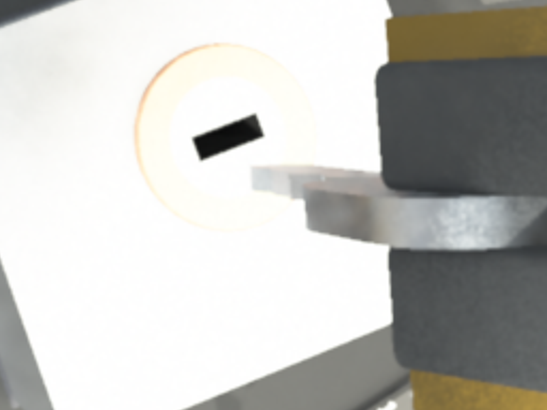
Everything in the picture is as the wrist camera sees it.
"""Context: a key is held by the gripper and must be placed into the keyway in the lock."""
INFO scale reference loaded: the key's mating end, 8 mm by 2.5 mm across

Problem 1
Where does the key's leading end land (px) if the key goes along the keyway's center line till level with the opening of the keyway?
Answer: (194, 168)
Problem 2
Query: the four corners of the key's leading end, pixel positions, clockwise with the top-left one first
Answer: (248, 165), (270, 163), (271, 188), (249, 189)
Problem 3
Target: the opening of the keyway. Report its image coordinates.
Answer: (228, 137)
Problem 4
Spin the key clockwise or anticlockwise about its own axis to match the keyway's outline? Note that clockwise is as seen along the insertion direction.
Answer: anticlockwise
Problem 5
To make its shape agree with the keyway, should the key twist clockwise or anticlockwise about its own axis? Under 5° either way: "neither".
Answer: anticlockwise
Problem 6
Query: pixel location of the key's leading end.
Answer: (260, 176)
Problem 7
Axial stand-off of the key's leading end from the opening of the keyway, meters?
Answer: 0.022 m
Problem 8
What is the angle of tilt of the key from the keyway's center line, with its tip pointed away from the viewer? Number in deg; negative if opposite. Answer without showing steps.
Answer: -3
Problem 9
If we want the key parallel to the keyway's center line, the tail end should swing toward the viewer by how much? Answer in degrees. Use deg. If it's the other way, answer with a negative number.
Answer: 3
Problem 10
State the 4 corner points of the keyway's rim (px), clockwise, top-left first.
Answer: (189, 136), (256, 111), (266, 137), (199, 163)
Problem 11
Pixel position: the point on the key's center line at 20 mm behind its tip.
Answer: (350, 188)
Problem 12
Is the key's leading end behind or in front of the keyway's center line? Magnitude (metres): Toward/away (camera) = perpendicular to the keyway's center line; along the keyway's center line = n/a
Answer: 0.004 m in front
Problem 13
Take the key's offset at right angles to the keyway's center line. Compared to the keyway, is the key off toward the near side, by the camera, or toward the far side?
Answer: Toward the near side, 4 mm.
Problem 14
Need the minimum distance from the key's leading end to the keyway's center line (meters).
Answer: 0.006
